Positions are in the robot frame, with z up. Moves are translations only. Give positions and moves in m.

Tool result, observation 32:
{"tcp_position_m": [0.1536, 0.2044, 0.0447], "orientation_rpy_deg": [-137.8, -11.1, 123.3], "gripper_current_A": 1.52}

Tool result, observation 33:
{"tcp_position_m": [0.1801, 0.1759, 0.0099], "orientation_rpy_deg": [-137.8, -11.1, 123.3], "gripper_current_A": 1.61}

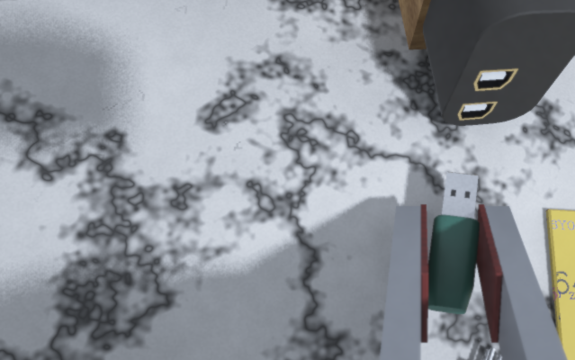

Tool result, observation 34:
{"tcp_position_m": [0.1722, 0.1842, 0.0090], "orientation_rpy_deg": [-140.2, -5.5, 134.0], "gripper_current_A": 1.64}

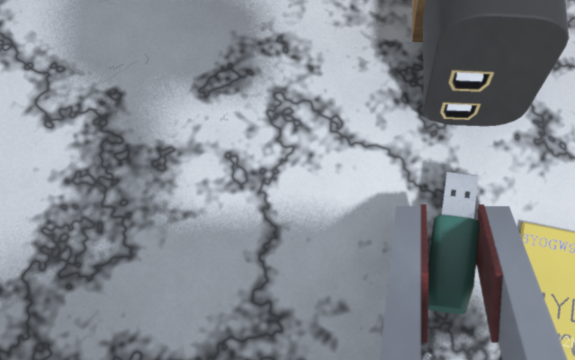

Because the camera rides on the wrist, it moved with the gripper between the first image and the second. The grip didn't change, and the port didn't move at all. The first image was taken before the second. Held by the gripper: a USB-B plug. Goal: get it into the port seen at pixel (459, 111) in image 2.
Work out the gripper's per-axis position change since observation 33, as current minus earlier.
[-0.0079, 0.0083, -0.0009]
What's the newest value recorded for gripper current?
1.64 A
